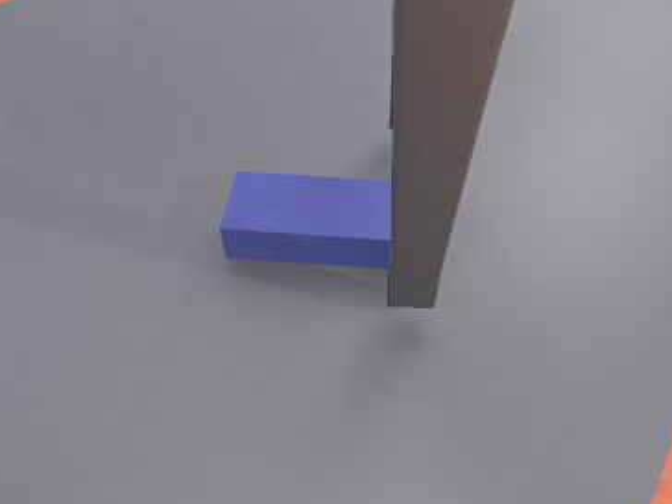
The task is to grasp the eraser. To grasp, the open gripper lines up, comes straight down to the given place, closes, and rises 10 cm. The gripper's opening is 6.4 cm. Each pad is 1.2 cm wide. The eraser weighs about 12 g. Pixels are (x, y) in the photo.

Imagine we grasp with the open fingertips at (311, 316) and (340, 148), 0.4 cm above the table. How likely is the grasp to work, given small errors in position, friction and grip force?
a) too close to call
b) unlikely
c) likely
c
